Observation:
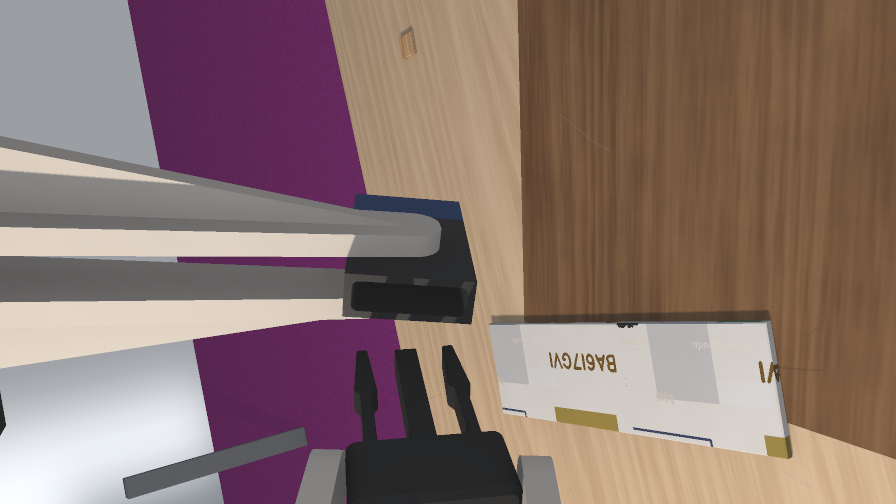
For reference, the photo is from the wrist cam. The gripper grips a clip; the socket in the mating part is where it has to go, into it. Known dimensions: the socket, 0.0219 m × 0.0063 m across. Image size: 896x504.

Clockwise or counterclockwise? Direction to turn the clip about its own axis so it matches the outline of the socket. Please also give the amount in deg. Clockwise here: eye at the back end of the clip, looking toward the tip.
5° clockwise

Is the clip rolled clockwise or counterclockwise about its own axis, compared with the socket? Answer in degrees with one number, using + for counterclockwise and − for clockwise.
+5

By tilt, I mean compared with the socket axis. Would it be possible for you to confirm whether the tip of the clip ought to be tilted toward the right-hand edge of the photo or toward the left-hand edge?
It ought to be tilted toward the right-hand edge.

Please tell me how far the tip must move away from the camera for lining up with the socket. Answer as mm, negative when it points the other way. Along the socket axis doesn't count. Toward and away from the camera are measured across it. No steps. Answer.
-12.6

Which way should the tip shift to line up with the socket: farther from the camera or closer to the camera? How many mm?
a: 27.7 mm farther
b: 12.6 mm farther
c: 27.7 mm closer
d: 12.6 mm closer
d

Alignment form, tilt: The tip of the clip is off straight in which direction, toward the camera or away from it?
The tip is off straight by 3° away from the camera.

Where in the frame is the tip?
(405, 359)

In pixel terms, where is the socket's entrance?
(409, 299)

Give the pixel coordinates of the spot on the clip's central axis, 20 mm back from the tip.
(417, 418)

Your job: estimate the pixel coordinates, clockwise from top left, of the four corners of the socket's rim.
(351, 280), (468, 288), (464, 317), (350, 310)

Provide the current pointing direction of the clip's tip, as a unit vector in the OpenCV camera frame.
[-0.16, -0.36, 0.92]

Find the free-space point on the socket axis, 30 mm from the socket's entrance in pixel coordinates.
(413, 394)

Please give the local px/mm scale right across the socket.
5.3

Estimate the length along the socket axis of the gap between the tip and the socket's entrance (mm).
1.1

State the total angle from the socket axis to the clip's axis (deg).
6
